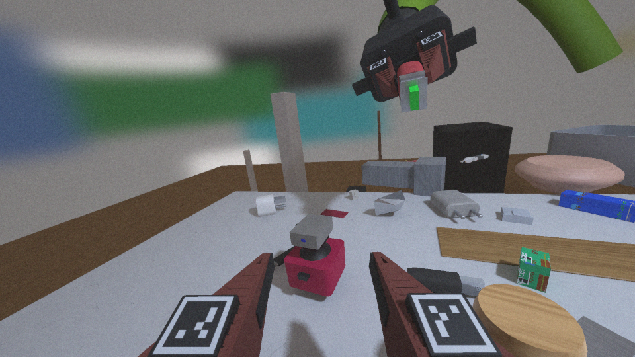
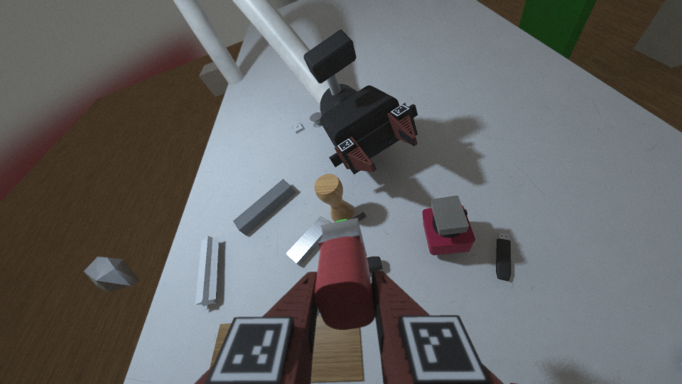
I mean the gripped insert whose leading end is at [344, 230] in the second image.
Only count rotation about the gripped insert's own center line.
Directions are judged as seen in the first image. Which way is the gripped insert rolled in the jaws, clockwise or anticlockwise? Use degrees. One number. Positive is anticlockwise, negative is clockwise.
-12
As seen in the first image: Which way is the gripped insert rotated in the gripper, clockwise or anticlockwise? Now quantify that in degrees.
12 deg clockwise
